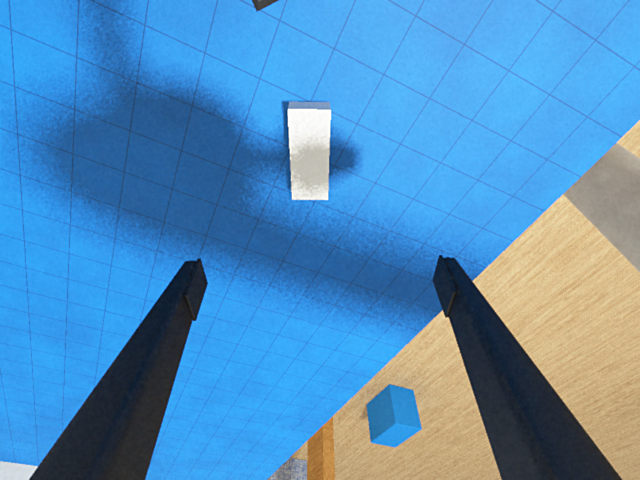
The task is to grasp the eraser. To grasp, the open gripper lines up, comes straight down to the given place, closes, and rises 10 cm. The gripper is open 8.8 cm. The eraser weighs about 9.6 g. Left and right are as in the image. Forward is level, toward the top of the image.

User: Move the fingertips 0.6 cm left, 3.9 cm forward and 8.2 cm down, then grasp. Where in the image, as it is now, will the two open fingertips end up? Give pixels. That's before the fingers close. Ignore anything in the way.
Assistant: (216, 96) and (396, 94)

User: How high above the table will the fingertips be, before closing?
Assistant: 0.5 cm

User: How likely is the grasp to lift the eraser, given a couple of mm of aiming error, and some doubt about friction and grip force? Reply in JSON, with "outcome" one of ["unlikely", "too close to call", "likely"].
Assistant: {"outcome": "too close to call"}
